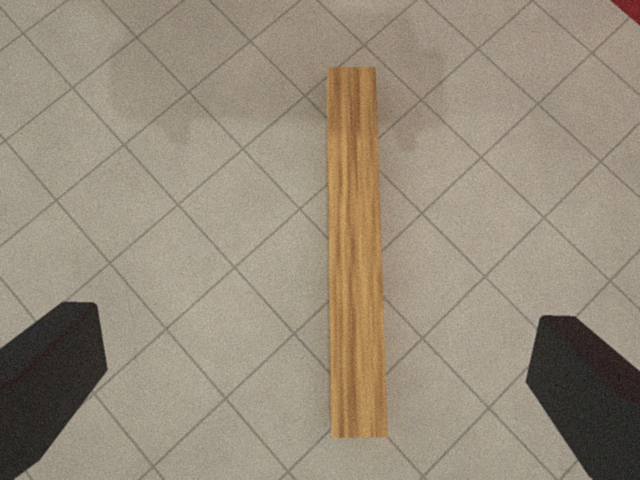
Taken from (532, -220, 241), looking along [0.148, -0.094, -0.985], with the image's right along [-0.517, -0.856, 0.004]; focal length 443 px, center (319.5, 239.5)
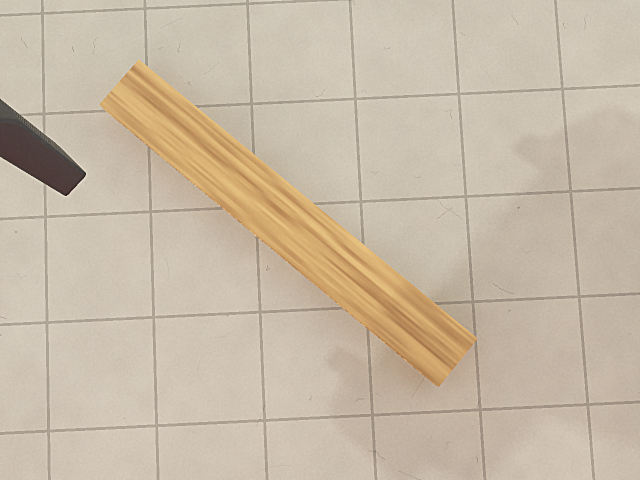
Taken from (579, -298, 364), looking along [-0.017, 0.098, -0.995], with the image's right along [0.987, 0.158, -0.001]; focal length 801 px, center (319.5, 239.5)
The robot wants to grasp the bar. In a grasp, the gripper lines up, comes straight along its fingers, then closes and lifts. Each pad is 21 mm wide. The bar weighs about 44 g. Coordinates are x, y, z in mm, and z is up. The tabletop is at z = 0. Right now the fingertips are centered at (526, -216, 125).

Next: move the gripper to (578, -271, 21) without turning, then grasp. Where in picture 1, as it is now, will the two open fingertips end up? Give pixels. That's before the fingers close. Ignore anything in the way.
(252, 185) and (463, 191)

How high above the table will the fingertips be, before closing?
21 mm

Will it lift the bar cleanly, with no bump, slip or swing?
No

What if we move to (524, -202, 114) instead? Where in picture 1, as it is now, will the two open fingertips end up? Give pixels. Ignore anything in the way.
(81, 372) and (477, 383)

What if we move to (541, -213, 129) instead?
(56, 294) and (491, 307)

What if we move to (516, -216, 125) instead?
(121, 374) and (556, 386)
